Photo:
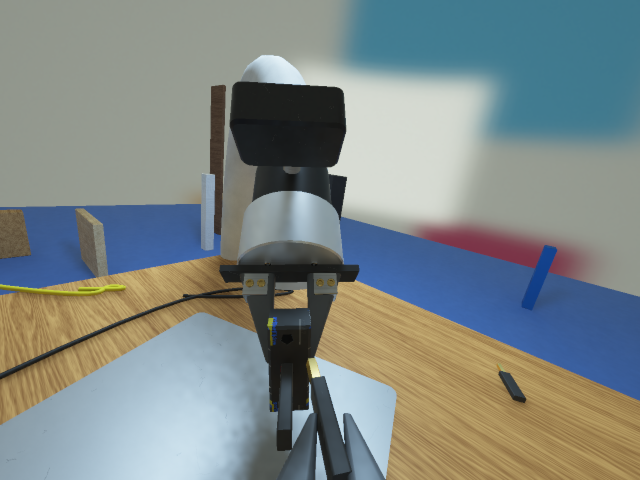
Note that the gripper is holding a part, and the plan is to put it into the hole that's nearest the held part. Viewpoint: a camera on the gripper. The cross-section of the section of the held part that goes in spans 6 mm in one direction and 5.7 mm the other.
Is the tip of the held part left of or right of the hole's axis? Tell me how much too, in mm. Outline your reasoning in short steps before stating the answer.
Tip at (311, 361), hole at (287, 339)
Gap along the axis ≈ 11.9 mm
Pushed straight in, it lands at (310, 346)
Its miss has a component of 23.0 px right
Scale that way ≈ 1.78 px/mm
Offset = 23.0 / 1.78 = 12.9 mm
So: Right, 12.9 mm
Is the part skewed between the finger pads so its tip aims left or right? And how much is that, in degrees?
Left, 13°
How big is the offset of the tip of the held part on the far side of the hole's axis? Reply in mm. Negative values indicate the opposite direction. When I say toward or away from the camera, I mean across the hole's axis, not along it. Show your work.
Tip at (311, 361), hole at (287, 339)
Gap along the axis ≈ 11.9 mm
Pushed straight in, it lands at (310, 346)
Its miss has a component of 8.7 px farther from the camera
Scale that way ≈ 1.5 px/mm
Offset = 8.7 / 1.5 = 5.8 mm
So: 5.8
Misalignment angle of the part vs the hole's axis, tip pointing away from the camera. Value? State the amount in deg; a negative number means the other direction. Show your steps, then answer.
Tip at (311, 361)
50 mm back along its center line: (336, 465)
If it were straight, that would be at (319, 467)
The difference has a component of 0.7 px farther from the camera
At about 2.08 px/mm, that's 0.7 / 2.08 = 0.3 mm
Its rear end leans asin(0.3 / 50) = 0° that way
So: 0
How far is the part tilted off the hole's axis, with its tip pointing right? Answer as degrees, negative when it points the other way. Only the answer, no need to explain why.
-7
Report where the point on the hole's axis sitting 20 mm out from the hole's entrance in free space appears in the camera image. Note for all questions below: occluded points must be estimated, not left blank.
(285, 365)
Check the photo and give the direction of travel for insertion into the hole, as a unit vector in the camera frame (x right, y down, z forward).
[-0.09, -0.29, 0.95]
